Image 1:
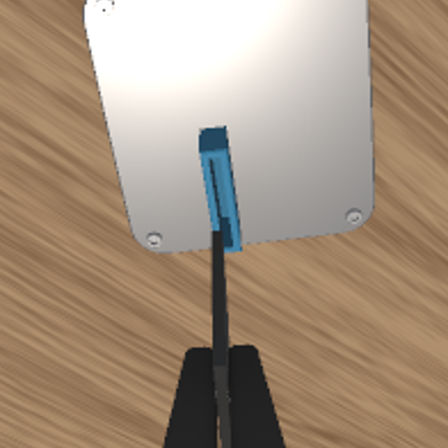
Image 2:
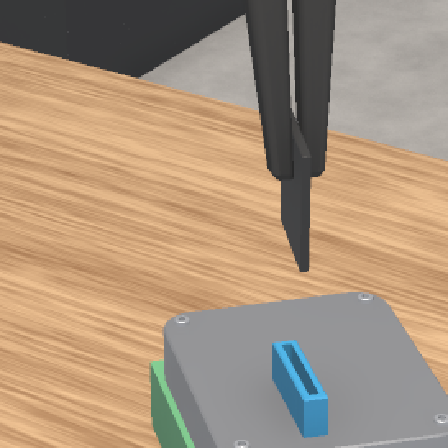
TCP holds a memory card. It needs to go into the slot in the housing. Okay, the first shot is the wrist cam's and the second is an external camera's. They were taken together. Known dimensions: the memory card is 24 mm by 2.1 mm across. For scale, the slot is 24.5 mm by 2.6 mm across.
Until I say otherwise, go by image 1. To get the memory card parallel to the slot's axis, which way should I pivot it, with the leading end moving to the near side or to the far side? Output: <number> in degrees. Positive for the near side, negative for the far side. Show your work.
If it were straight, the memory card would be seen about 39° from end-on
It's seen about 44° from end-on
Its back end leans 44 - 39 = 5° to the far side, so its leading end points to the near side
So: -5

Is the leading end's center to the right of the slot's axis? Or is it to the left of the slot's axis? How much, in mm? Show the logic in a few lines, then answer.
Leading end at (220, 278), slot at (221, 204)
Gap along the axis ≈ 31.9 mm
Pushed straight in, it lands at (217, 187)
Its miss has a component of 3.5 px left
Scale that way ≈ 4.48 px/mm
Offset = 3.5 / 4.48 = 0.8 mm
So: Left, 0.8 mm

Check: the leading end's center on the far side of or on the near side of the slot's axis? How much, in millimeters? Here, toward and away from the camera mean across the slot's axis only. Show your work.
Image 1: leading end at (220, 278), slot at (221, 204)
Image 2: leading end at (294, 245), slot at (300, 368)
Let g be the gap along the axis, d the offset away from image 1's camera, and s the offset to the right in image 1
s ≈ -0.8 mm
In image 1 it looks 14.0 mm out along the axis: 0.56 g + 0.83 d = 14.0
In image 2 it looks 29.5 mm out along the axis: 0.85 g - 0.51 d + 0.09 s = 29.5
Solving: g = 32.0 mm, d = -4.7 mm
So: Near side, 4.7 mm

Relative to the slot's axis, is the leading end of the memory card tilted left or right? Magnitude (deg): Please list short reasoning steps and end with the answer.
Leading end at (220, 278)
30 mm back along its center line: (223, 404)
If it were straight, that would be at (224, 395)
The difference has a component of 1.1 px left
At about 6.14 px/mm, that's 1.1 / 6.14 = 0.2 mm
Its back end leans asin(0.2 / 30) = 0° that way
So: 0°
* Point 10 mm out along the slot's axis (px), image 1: (222, 230)
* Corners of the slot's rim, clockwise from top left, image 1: (208, 159), (220, 157), (233, 247), (222, 248)
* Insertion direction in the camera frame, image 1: [-0.06, -0.61, 0.79]
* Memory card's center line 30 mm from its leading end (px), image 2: (296, 137)
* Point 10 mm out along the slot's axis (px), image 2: (300, 333)
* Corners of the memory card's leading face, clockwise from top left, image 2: (280, 219), (288, 218), (308, 272), (300, 273)
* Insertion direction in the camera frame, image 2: [0.06, 0.90, 0.44]
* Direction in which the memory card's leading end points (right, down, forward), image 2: [0.07, 0.86, 0.51]
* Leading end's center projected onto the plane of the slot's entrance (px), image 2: (293, 359)

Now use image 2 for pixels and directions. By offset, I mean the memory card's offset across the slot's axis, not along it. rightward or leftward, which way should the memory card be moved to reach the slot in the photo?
rightward

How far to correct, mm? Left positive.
-1.6 mm
